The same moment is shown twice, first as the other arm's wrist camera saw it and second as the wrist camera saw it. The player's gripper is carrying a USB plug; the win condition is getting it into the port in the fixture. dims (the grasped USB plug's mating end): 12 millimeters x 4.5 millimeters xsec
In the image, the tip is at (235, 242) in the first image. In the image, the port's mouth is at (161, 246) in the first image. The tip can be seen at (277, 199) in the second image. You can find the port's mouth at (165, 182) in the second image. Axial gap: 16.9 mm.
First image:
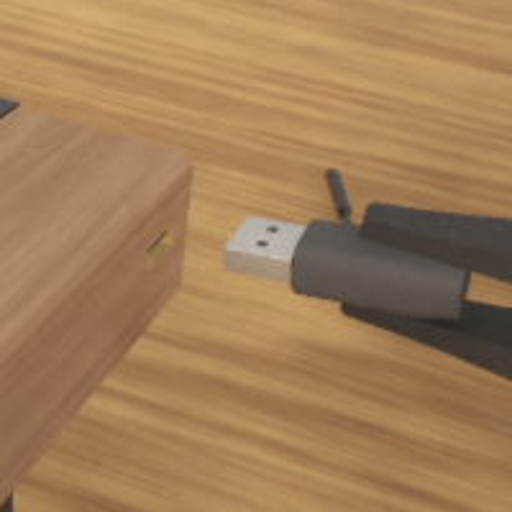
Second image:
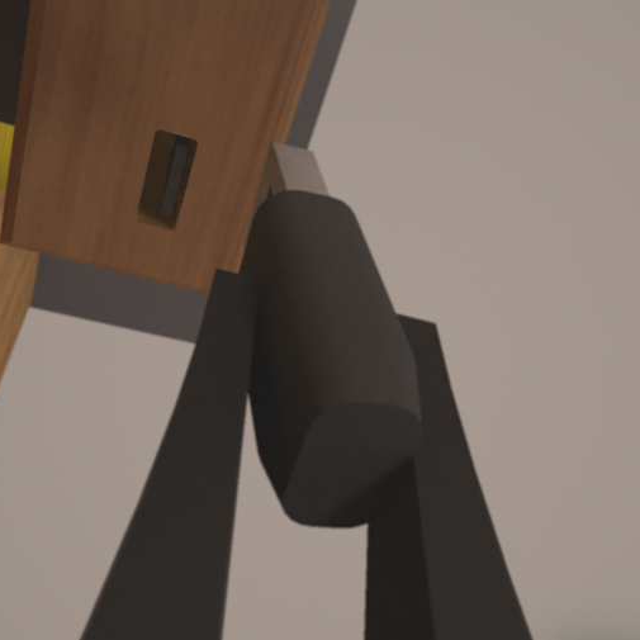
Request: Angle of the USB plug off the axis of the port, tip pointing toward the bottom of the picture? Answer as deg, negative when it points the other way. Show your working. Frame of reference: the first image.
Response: Tip at (235, 242)
30 mm back along its center line: (409, 275)
If it were straight, that would be at (406, 290)
The difference has a component of 15.3 px toward the top of the picture
At about 6.15 px/mm, that's 15.3 / 6.15 = 2.5 mm
Its back end leans asin(2.5 / 30) = 5° that way, so its tip points toward the bottom of the picture
So: 5
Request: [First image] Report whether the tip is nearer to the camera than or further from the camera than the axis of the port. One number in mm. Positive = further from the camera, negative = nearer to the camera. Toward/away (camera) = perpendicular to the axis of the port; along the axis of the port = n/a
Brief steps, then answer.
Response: The first image: tip at (235, 242), port at (161, 246)
The second image: tip at (277, 199), port at (165, 182)
Let g be the gap along the axis, d the offset away from the first image's camera, and s the offset downward in the first image
s ≈ -4.2 mm
In the first image it looks 12.0 mm out along the axis: 0.95 g + 0.3 d = 12.0
In the second image it looks -0.7 mm out along the axis: 0.43 g + 0.74 d - 0.51 s = -0.7
Solving: g = 17.0 mm, d = -13.7 mm
So: -13.7
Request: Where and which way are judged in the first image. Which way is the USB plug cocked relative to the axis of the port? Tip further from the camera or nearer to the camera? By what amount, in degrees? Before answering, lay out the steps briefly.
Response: If it were straight, the USB plug would be seen about 76° from end-on
It's seen about 73° from end-on
Its back end leans 76 - 73 = 3° nearer to the camera, so its tip points further from the camera
So: further, 3°
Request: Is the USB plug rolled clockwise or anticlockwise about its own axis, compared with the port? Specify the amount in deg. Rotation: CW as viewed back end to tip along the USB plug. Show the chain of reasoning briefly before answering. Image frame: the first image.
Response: Across its tip, its midline runs from (235, 253) to (235, 230)
Matched to the port, that would run from (235, 254) to (235, 230)
So it's rolled about 2° anticlockwise
So: anticlockwise, 2°
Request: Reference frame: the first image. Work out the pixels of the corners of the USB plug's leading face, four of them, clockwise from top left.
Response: (247, 215), (247, 237), (222, 270), (223, 247)
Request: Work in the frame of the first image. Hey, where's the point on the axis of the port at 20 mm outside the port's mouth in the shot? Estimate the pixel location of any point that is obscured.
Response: (262, 275)
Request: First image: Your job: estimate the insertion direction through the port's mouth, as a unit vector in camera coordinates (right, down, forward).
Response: [-0.93, -0.27, 0.25]
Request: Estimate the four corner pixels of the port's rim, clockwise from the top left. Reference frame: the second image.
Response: (156, 128), (198, 140), (174, 231), (134, 221)
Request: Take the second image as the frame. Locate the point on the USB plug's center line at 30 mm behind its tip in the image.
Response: (327, 383)
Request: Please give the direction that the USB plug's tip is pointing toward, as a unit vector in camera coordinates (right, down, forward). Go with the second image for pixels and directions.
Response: [-0.20, -0.62, 0.76]
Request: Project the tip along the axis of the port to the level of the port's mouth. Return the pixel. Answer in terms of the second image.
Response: (272, 135)
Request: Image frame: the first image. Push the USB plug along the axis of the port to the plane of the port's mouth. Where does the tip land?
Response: (144, 216)
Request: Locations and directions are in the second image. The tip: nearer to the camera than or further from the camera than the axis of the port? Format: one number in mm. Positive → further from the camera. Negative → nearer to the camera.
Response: -7.2
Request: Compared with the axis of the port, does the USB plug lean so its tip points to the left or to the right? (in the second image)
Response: left
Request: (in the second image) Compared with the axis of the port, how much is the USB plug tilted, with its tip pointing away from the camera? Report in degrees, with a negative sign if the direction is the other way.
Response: -1
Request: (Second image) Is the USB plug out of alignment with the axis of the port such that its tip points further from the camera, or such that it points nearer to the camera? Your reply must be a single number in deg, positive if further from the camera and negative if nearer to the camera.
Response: -1
